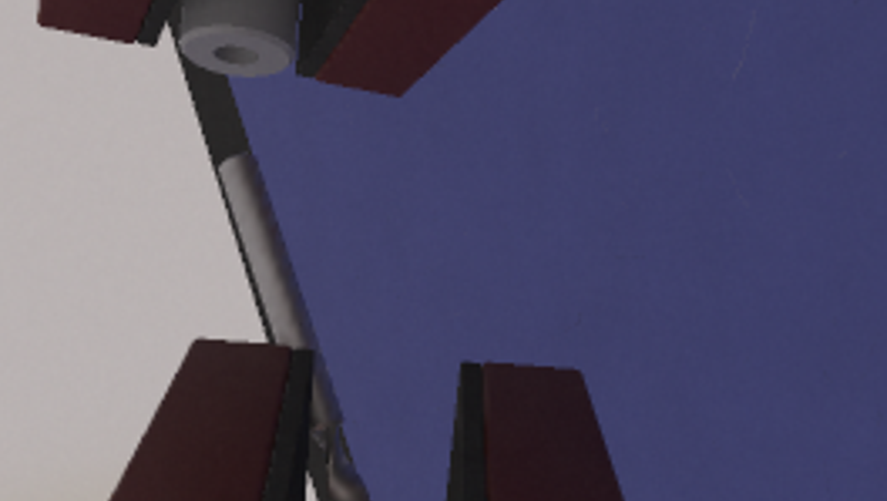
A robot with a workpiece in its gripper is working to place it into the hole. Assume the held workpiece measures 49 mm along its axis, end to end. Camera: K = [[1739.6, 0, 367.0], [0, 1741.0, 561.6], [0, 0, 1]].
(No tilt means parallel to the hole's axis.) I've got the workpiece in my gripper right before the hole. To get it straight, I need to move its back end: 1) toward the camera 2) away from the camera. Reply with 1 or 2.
2
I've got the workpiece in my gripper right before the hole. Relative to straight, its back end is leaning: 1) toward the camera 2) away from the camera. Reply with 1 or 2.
1
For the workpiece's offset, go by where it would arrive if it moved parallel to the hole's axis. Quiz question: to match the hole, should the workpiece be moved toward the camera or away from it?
Toward it
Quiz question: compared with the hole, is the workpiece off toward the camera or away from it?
Away from it
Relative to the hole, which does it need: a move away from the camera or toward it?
toward
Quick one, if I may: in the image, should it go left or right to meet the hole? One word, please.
left
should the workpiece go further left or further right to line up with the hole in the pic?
further left
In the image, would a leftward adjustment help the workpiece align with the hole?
Yes
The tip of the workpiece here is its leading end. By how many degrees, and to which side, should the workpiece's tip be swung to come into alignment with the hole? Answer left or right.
23 degrees, right
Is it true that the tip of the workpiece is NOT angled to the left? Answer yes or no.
no
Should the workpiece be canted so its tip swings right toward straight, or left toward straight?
Right
